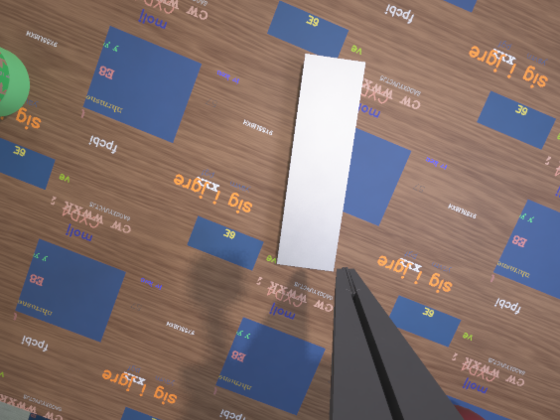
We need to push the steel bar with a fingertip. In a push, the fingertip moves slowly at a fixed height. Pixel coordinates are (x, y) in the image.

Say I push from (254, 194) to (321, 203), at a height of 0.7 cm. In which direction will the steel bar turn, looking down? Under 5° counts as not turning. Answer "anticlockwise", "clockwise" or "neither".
anticlockwise
